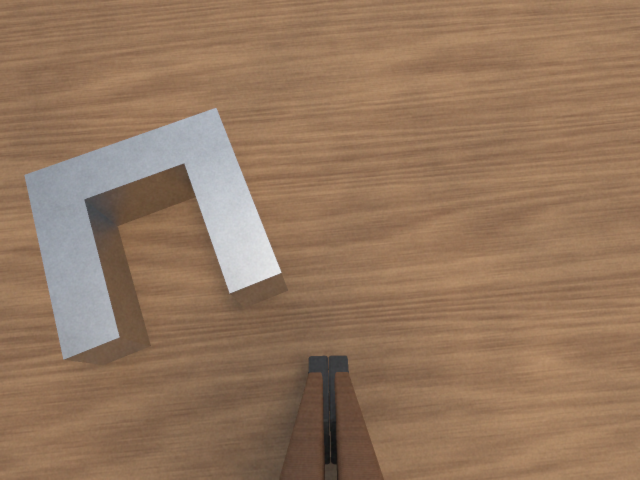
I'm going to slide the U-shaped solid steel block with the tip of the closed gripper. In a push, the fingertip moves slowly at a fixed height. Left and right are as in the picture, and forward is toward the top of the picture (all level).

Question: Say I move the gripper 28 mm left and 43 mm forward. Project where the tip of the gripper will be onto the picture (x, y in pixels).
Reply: [256, 262]

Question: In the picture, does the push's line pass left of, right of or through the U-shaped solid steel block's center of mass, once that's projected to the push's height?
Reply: Right of it

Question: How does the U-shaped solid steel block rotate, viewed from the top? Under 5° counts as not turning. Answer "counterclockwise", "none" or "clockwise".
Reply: counterclockwise
